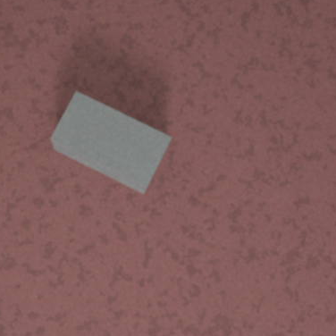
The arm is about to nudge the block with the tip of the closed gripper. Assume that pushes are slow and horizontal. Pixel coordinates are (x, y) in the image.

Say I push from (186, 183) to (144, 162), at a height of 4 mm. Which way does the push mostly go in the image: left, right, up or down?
left

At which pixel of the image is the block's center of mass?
(110, 143)

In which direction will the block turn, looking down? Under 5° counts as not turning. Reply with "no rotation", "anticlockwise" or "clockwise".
no rotation
